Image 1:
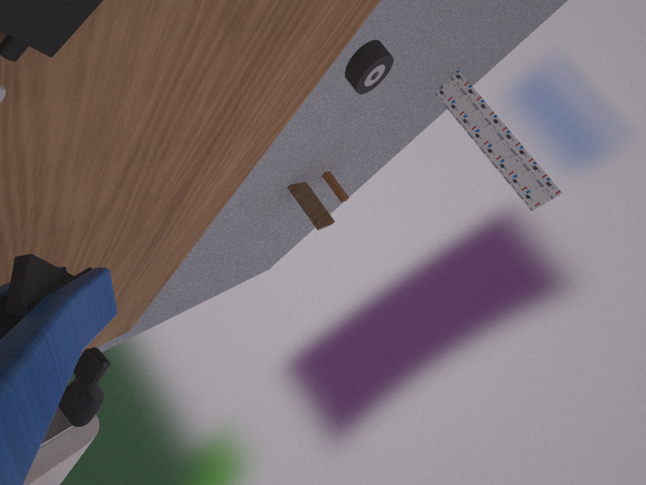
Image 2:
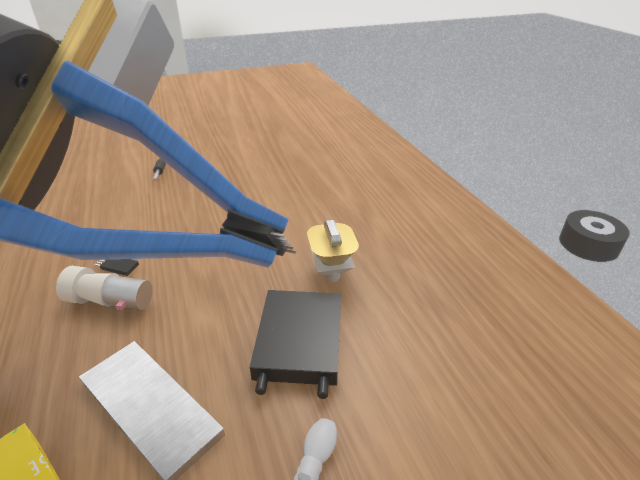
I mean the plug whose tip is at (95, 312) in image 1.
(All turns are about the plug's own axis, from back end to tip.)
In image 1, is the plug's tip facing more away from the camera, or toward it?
Away
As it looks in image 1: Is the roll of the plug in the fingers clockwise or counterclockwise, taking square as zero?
Counterclockwise
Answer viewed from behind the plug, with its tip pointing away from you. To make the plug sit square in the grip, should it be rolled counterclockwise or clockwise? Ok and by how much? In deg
Clockwise, 16 deg
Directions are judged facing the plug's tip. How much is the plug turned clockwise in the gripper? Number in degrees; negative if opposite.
16
